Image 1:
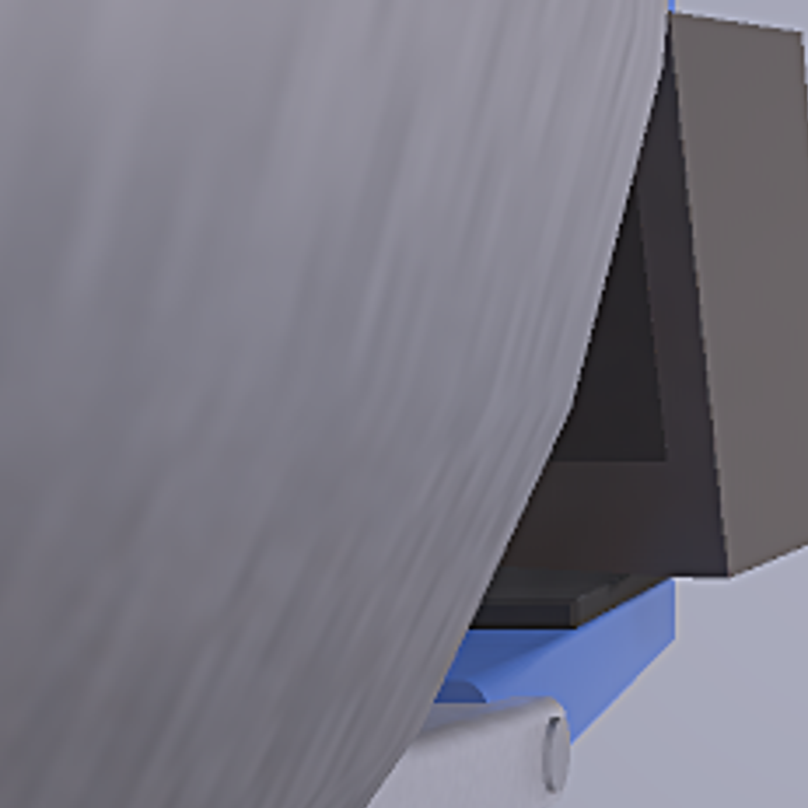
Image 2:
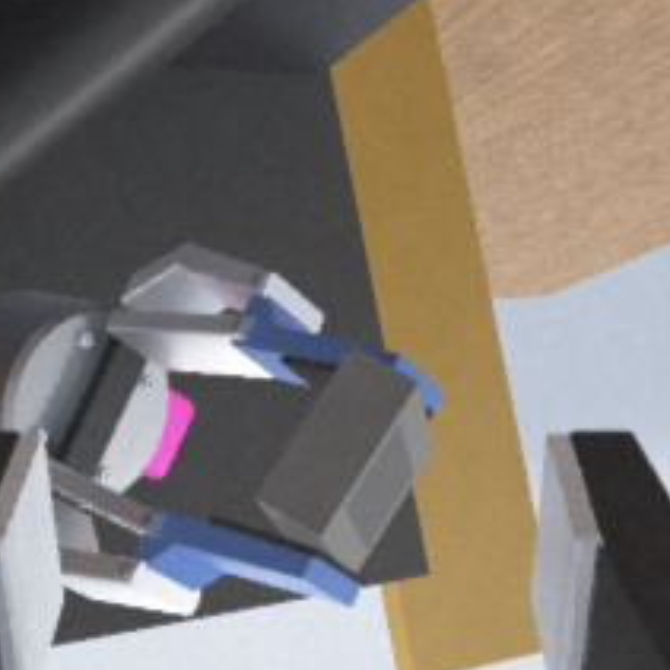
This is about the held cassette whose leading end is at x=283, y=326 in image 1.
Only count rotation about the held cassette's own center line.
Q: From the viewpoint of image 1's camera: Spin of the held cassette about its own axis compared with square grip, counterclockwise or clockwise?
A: Counterclockwise
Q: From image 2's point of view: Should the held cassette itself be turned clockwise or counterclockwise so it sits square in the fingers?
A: Counterclockwise
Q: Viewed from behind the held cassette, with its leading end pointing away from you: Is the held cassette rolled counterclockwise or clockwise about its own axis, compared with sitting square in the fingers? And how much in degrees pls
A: 9° counterclockwise
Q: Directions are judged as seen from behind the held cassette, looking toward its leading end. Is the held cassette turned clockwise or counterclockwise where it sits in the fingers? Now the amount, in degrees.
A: 9° counterclockwise
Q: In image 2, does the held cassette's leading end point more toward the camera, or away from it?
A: Toward
